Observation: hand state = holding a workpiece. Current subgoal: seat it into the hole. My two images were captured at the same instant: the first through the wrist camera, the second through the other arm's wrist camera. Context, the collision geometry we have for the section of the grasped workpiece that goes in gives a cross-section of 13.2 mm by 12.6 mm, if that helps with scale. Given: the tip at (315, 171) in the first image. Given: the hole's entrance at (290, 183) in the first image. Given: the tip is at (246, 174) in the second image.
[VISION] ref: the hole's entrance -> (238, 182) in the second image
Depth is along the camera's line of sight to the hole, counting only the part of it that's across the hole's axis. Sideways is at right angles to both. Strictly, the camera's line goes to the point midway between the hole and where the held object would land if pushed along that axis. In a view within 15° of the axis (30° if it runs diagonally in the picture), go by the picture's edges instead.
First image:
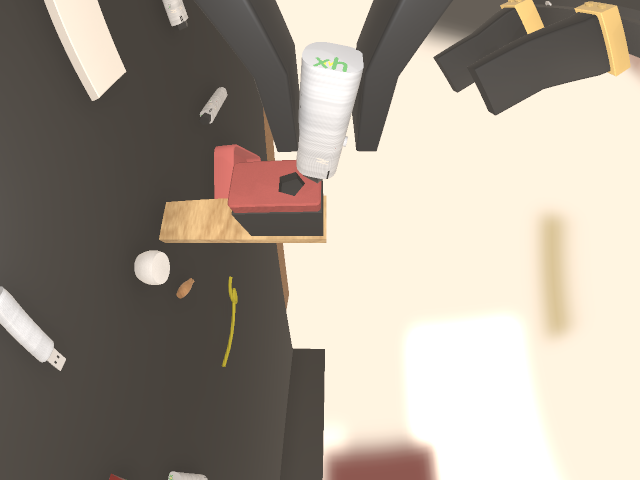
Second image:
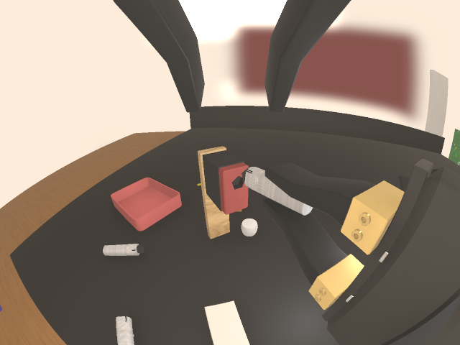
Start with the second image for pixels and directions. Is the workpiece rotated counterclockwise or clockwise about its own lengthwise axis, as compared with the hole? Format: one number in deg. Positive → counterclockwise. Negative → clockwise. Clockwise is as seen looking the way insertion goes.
-11
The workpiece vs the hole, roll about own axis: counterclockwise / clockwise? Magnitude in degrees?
clockwise, 11°
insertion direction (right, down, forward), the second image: [-0.47, -0.37, 0.80]
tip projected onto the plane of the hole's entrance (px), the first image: (316, 184)
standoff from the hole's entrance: 14.0 mm
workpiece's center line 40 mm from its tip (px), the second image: (277, 188)
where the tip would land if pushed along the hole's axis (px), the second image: (239, 169)
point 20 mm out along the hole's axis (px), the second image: (249, 191)
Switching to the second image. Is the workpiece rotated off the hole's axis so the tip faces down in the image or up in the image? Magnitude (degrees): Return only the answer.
down, 7°
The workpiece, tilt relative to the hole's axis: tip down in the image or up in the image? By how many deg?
down, 7°
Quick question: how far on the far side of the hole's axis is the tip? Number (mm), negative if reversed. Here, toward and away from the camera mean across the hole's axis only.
-9.6
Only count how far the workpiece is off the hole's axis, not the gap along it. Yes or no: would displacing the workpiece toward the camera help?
No
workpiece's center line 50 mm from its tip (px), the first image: (326, 102)
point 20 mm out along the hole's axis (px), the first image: (285, 164)
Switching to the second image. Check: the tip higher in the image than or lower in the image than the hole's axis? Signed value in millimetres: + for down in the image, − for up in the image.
-11.0
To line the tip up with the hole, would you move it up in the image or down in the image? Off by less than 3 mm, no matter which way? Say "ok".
down
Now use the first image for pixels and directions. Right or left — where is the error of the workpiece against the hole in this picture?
Right
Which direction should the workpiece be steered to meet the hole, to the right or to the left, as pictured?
It should be steered to the left.
